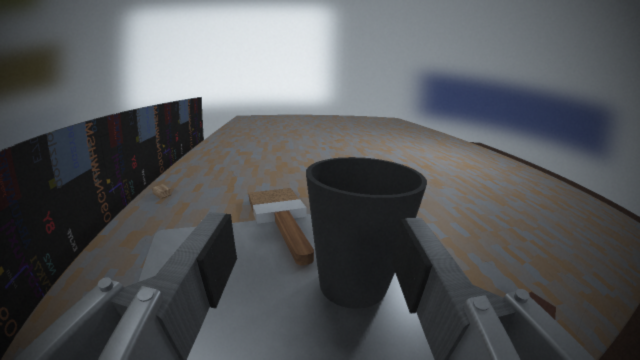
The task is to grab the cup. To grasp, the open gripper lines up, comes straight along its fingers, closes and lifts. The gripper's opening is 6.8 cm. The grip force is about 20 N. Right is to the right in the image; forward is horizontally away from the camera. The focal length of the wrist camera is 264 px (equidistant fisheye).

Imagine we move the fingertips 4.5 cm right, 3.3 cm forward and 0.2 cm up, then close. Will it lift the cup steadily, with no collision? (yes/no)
no

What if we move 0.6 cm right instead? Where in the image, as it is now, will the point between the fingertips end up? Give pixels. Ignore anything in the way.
(329, 241)

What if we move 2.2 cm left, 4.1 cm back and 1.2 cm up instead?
(229, 284)

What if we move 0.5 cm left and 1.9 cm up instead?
(303, 198)

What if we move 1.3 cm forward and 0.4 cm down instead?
(315, 232)
